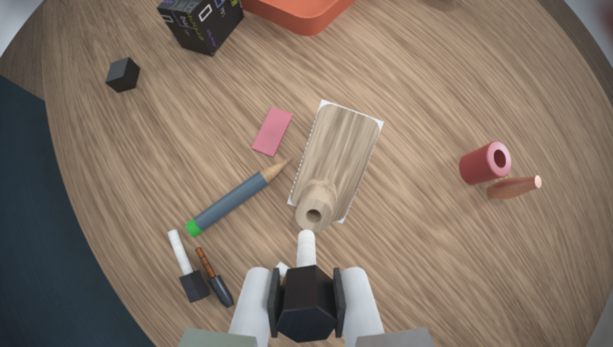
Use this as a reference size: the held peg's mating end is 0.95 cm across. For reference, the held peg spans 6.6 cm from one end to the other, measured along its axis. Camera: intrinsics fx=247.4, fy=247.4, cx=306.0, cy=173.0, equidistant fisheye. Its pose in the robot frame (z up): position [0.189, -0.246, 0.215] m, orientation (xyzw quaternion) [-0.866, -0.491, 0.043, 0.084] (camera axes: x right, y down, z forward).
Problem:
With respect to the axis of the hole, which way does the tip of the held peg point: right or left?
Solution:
Left

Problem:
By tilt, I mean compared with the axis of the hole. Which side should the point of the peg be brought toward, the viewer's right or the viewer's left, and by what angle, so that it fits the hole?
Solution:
The viewer's right, 9°

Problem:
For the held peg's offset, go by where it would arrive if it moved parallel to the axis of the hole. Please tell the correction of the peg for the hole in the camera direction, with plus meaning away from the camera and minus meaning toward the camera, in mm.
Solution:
-3.1 mm

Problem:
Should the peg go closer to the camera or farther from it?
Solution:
Closer

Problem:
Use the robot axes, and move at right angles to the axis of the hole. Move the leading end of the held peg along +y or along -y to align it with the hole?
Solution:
+y

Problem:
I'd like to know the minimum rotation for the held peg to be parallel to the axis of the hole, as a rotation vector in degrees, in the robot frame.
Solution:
[6, -5, -4]

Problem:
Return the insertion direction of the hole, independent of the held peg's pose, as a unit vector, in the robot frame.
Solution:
[-0.29, 0.36, -0.89]

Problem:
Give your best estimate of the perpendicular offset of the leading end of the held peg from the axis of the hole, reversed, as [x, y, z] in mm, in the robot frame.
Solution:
[-1.5, 2.4, 1.4]

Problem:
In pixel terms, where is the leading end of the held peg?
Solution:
x=306, y=236

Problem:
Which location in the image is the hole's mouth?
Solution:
x=313, y=216

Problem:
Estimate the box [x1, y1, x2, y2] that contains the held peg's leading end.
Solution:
[298, 229, 314, 243]

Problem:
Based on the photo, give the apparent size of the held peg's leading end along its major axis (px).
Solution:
16 px

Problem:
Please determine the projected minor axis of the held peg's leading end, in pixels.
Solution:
14 px

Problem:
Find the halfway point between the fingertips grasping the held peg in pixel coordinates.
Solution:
x=306, y=284

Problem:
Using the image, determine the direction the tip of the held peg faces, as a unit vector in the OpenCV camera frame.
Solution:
[0.00, -0.27, 0.96]

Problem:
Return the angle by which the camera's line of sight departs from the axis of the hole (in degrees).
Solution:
26°

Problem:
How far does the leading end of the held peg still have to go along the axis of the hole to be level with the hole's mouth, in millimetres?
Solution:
22.5 mm

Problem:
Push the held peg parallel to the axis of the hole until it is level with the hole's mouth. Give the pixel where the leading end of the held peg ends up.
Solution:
x=311, y=220

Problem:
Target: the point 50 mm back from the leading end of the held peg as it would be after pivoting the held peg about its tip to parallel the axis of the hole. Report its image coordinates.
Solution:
x=287, y=295

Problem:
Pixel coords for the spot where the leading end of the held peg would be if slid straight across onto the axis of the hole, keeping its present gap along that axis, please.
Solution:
x=308, y=232
